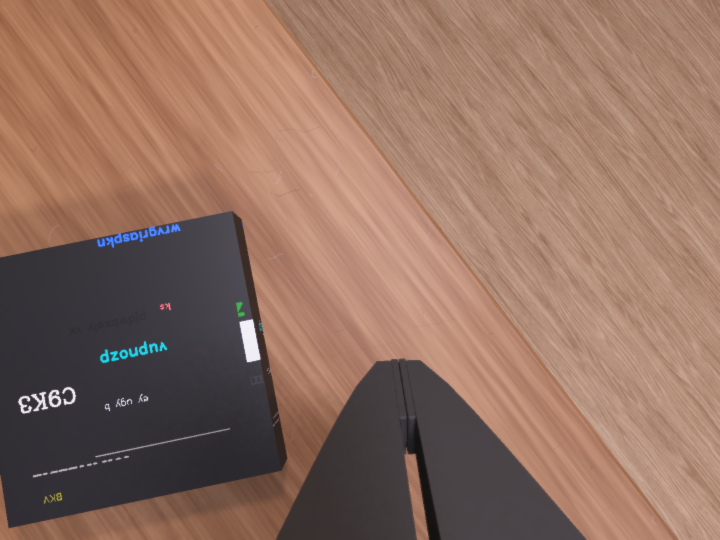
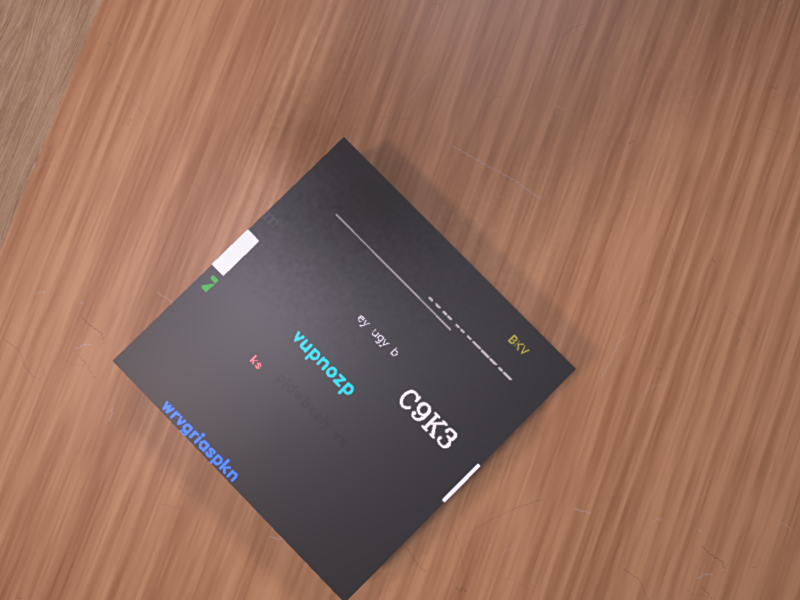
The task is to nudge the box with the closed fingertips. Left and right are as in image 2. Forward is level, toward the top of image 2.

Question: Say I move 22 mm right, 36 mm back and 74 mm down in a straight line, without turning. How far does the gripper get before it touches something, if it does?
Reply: All the way
